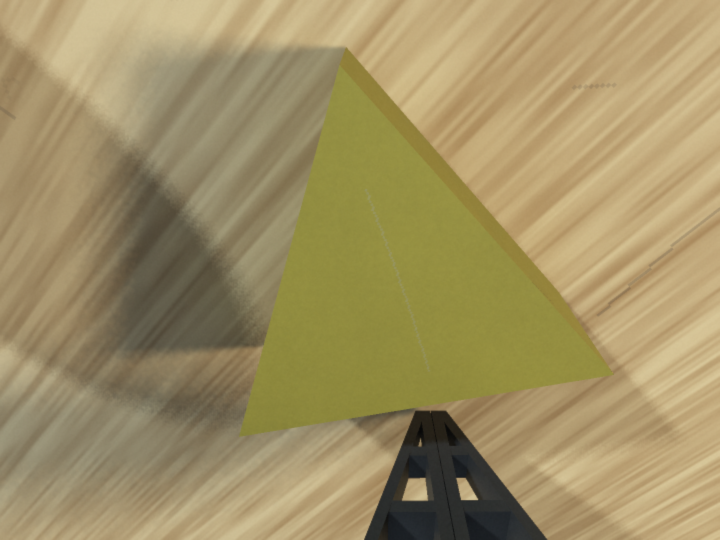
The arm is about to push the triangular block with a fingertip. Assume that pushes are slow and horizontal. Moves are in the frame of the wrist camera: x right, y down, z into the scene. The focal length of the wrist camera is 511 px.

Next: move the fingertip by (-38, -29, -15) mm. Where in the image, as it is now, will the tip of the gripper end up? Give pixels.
(247, 293)

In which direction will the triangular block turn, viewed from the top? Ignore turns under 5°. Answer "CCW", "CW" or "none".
CW
